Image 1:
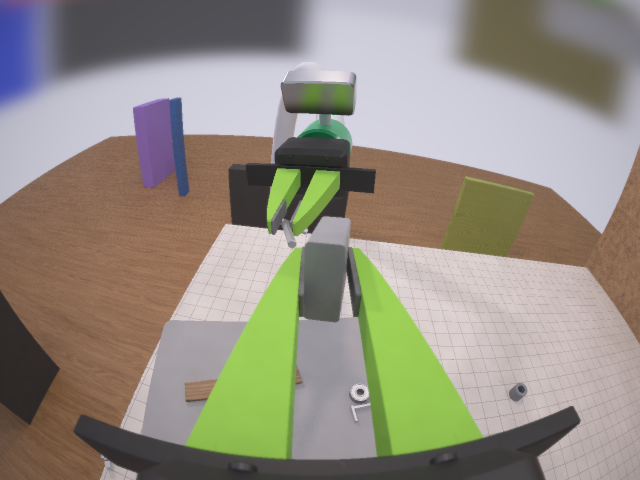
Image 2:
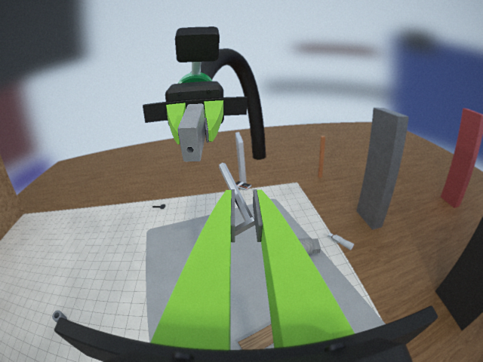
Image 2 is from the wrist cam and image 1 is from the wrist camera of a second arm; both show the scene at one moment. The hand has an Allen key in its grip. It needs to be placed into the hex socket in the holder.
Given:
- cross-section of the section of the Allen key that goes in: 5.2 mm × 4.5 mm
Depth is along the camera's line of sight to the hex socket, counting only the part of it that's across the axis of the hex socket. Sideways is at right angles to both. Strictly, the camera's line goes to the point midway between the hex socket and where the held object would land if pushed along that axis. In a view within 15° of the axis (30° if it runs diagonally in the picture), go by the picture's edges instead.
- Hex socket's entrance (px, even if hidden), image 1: (333, 255)
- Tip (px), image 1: (292, 244)
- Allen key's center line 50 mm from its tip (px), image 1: (284, 222)
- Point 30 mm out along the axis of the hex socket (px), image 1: (339, 237)
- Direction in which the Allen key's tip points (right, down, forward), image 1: [0.20, 0.30, -0.93]
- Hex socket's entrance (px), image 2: (190, 149)
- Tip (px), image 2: (222, 165)
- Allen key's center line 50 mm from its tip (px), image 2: (250, 222)
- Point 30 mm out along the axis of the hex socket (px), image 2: (183, 177)
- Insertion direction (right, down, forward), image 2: [-0.02, -0.70, 0.71]
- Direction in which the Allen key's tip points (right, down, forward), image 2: [-0.36, -0.67, 0.65]
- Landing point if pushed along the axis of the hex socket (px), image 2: (223, 151)
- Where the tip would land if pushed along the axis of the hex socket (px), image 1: (284, 254)
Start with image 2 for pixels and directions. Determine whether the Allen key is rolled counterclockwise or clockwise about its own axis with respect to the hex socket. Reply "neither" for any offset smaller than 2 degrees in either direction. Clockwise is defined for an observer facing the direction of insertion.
Counterclockwise
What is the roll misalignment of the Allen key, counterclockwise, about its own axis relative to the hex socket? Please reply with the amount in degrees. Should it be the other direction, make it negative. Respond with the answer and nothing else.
23.9
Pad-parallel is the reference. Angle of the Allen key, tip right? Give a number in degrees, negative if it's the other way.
-20.1
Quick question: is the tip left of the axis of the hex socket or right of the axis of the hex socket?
Right
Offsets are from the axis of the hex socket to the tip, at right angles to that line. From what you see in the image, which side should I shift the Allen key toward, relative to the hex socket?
The left
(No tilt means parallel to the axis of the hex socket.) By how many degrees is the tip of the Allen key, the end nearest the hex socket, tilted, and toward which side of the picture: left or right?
19.8° to the left
